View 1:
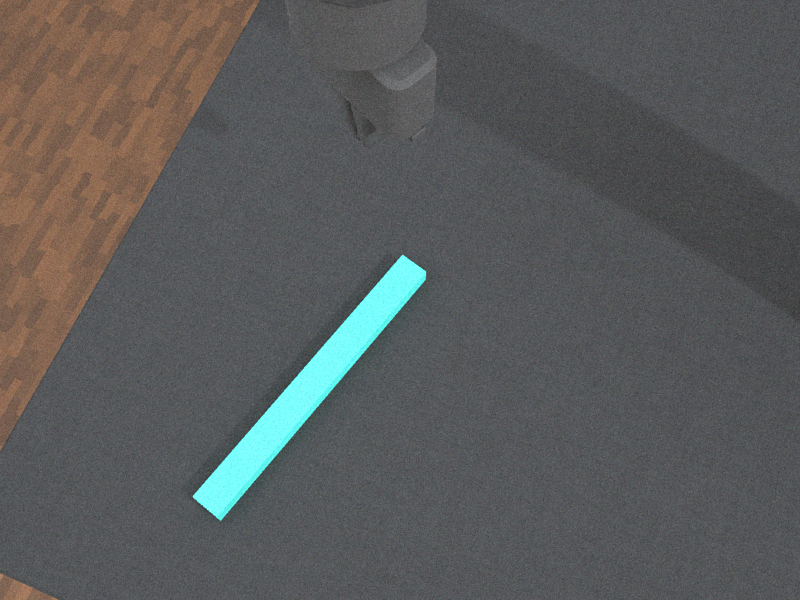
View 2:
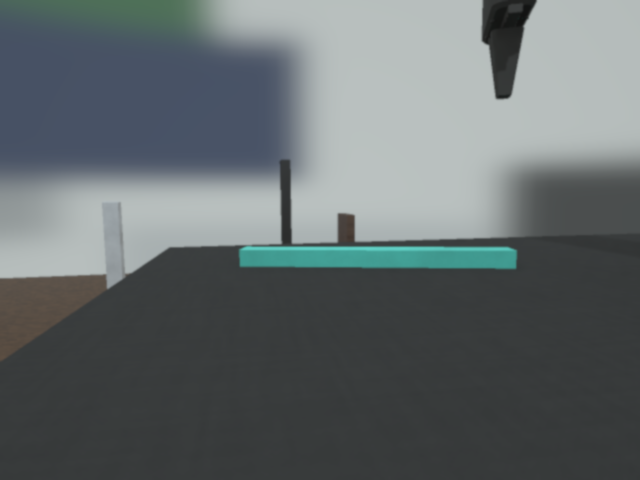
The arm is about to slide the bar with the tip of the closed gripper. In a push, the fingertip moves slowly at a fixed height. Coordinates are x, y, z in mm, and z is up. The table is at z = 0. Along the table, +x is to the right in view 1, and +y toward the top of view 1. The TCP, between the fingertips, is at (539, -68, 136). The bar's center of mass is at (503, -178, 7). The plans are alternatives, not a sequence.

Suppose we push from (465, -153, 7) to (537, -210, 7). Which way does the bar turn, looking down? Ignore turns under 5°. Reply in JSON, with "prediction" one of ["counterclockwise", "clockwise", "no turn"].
{"prediction": "counterclockwise"}

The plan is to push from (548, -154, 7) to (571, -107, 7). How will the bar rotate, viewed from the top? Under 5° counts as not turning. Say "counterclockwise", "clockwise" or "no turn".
no turn

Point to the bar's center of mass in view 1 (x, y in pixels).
(315, 382)

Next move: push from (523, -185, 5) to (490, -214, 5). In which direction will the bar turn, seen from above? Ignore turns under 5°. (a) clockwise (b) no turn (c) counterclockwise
b

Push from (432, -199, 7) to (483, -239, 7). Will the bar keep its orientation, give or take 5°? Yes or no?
No

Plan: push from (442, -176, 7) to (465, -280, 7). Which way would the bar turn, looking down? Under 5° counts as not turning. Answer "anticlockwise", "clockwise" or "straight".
anticlockwise

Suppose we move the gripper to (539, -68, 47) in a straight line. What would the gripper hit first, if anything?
Nothing

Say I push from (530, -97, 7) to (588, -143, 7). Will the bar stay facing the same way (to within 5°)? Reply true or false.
false

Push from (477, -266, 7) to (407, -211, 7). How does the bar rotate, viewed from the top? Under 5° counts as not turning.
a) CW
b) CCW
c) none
a

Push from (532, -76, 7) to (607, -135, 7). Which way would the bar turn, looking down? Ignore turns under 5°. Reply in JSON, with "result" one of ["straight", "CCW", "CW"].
{"result": "CW"}

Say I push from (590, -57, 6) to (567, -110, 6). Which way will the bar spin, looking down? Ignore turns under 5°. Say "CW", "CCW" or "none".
none

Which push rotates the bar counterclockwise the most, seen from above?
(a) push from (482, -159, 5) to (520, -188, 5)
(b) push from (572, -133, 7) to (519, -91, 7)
(b)

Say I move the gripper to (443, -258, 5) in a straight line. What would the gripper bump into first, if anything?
The bar
